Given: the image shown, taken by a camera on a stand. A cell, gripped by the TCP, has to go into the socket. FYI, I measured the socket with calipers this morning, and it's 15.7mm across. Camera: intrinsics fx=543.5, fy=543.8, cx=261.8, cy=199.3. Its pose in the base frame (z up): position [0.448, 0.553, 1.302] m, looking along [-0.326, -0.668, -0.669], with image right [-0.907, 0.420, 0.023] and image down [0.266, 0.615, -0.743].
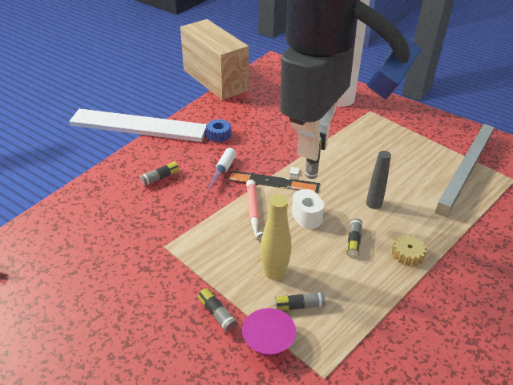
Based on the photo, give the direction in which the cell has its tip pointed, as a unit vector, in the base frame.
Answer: [0.00, 0.00, -1.00]

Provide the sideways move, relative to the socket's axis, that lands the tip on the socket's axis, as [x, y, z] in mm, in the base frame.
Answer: [-0.1, 0.2, 0.0]

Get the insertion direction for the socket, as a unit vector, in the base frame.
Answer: [0.00, 0.00, -1.00]
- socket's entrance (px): [308, 202]
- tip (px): [311, 175]
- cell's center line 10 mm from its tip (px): [312, 168]
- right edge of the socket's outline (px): [315, 202]
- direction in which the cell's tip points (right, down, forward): [-0.02, 0.74, 0.67]
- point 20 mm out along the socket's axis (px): [310, 189]
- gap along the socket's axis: 40.7 mm
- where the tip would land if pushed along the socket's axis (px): [308, 202]
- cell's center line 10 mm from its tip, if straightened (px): [312, 168]
